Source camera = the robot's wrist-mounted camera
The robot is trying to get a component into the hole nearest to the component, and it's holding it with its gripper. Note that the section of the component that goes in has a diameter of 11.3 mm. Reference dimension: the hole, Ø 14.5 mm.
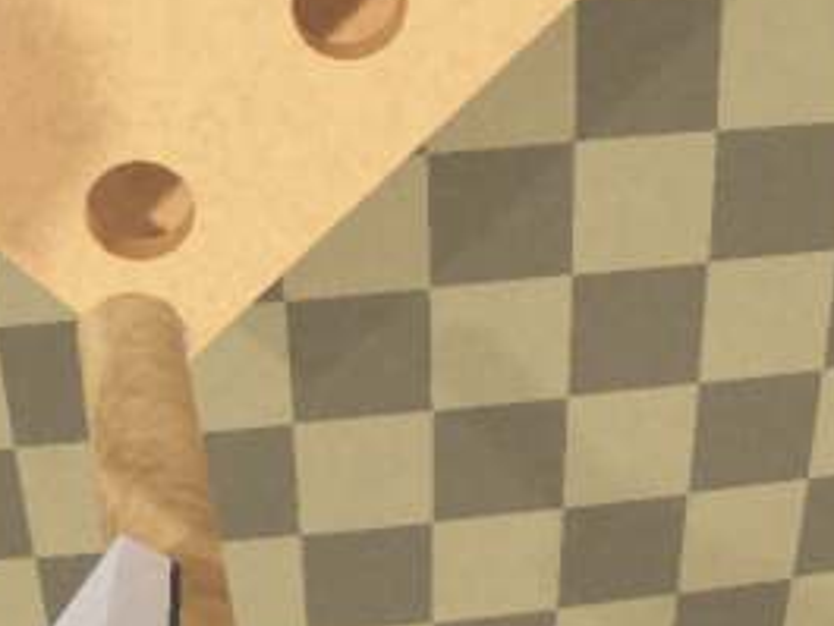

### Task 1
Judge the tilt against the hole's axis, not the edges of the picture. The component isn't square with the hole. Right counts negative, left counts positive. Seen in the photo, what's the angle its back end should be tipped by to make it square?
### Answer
8°
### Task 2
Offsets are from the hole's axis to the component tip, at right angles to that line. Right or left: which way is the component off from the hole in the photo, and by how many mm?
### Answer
Left, 1.2 mm
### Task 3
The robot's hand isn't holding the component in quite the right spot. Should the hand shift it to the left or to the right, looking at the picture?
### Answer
It should shift it to the right.
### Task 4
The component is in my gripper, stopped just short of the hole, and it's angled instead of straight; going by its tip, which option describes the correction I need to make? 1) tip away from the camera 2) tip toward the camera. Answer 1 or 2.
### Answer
1
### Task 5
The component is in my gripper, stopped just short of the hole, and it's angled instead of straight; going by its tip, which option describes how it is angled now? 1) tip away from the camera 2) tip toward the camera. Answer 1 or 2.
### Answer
2
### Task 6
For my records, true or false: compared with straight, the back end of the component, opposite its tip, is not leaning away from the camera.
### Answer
False
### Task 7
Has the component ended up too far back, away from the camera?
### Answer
No
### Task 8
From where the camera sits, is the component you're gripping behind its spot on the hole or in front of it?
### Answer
In front
